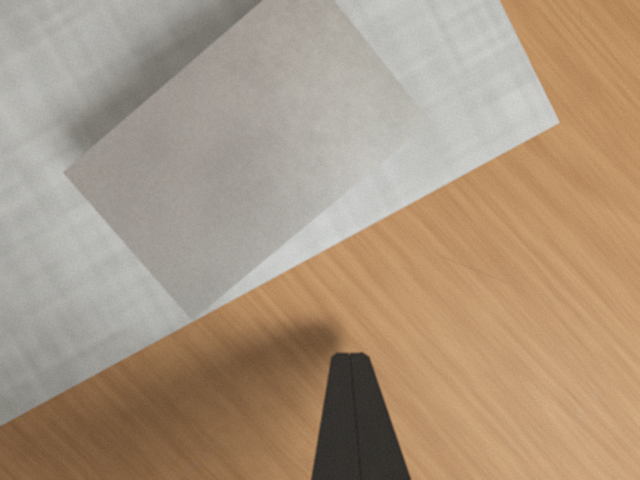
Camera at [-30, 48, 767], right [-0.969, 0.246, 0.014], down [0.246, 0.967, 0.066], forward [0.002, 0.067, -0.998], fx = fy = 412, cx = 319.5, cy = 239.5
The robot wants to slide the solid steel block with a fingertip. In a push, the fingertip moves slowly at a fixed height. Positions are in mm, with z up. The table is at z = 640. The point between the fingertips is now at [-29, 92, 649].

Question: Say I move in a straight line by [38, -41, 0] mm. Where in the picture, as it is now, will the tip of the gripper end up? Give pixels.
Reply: [184, 254]

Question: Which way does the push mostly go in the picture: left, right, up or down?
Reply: left

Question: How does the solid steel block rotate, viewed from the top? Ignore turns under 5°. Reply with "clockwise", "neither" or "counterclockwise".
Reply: clockwise
